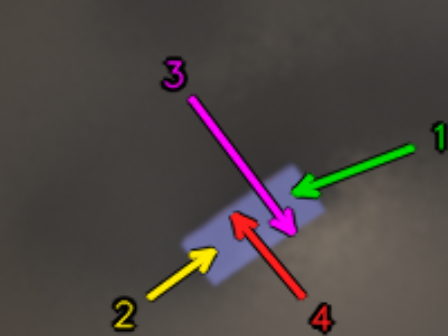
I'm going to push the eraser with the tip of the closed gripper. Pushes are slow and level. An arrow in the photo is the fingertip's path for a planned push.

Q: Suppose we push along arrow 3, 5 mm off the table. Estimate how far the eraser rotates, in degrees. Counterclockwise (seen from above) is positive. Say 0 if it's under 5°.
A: -50

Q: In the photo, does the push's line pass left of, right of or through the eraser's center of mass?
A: Right of it

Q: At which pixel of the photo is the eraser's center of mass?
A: [252, 223]

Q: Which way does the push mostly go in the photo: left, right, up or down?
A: down

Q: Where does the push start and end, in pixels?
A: From [192, 99] to [291, 231]
